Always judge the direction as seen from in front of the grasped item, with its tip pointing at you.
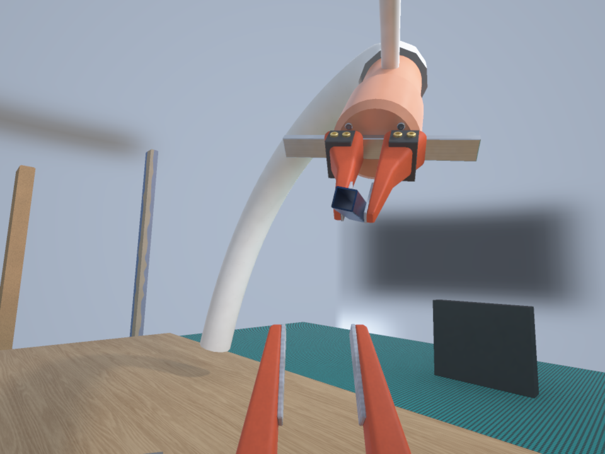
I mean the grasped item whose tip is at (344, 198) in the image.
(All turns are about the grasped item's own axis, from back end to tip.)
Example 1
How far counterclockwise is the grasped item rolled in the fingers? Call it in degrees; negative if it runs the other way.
-8
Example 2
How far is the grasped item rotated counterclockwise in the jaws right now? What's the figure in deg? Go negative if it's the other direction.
-8
